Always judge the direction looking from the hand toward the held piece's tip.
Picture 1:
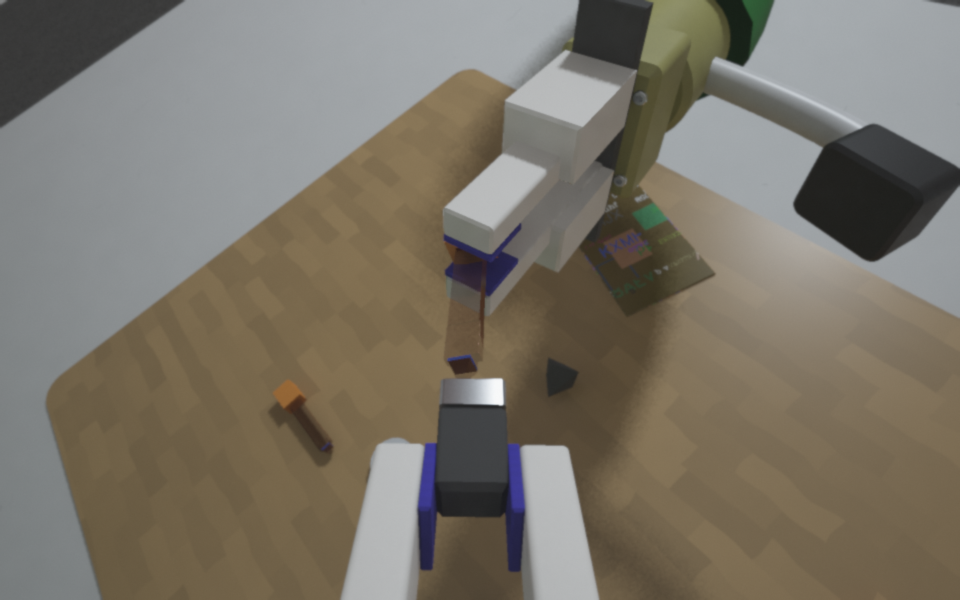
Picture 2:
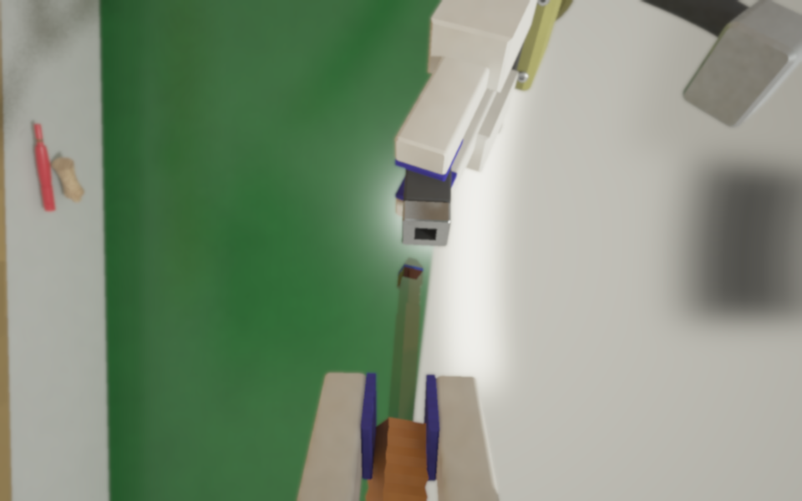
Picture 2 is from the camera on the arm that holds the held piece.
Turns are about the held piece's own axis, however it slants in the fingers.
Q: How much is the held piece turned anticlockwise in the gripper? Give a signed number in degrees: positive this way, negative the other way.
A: -18
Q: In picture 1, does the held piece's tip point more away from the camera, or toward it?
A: Toward
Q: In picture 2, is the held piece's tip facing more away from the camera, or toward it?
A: Away
